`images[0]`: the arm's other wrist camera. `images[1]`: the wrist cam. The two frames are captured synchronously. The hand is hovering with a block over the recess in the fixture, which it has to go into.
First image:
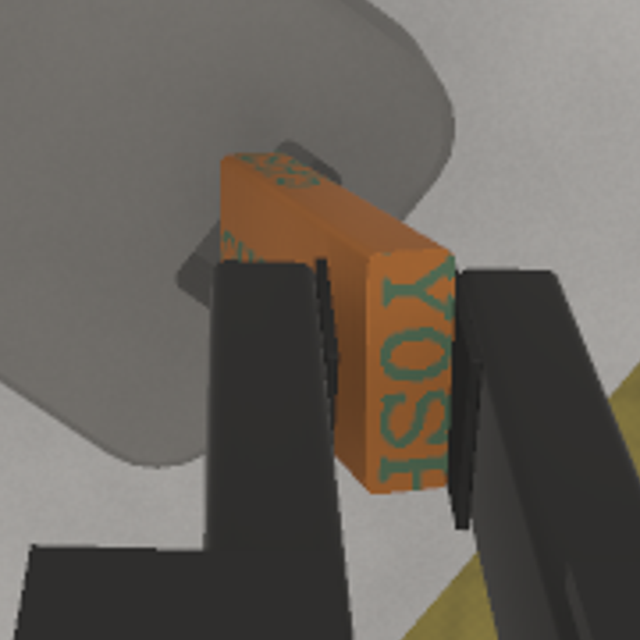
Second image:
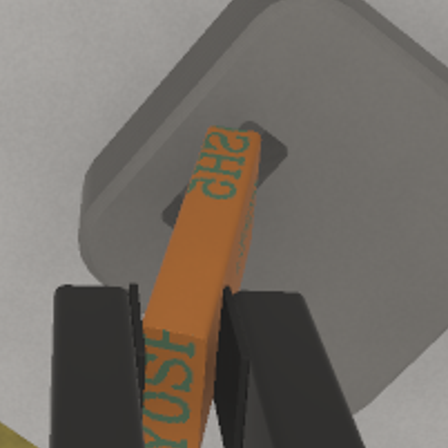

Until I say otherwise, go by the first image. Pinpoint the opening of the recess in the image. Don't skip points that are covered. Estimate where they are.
(258, 230)
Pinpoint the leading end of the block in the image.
(254, 245)
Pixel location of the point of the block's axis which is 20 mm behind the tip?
(312, 292)
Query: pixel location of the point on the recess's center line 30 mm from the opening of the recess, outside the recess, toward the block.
(280, 350)
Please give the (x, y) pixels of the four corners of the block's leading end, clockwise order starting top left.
(220, 154), (289, 151), (287, 334), (218, 340)
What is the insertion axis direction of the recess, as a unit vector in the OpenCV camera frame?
[-0.05, -0.21, 0.98]
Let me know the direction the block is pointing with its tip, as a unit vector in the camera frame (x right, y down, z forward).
[-0.28, -0.06, 0.96]
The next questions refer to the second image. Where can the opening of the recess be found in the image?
(224, 184)
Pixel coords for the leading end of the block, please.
(229, 187)
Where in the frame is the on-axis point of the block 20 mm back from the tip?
(206, 268)
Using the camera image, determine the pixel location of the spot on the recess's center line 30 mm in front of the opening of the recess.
(240, 287)
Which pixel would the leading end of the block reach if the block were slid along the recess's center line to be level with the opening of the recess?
(228, 180)
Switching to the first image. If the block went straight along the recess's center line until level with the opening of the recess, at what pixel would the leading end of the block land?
(252, 237)
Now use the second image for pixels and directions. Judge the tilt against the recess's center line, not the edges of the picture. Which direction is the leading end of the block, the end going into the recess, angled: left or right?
right
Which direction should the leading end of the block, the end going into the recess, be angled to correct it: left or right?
left
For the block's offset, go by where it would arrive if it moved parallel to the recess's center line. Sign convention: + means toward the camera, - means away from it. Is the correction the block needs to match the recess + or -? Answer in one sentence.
The correction is -.
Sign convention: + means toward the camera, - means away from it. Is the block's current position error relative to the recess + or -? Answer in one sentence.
The error is +.
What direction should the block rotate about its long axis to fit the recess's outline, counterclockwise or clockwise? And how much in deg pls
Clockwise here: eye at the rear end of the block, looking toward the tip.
36° clockwise
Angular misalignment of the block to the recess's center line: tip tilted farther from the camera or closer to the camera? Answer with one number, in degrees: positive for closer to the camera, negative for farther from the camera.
6
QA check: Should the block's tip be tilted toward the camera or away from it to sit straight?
The tip should be tilted 6° away from the camera.
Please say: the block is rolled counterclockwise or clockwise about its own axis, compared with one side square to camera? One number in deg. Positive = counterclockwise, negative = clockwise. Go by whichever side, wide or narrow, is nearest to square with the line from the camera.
9
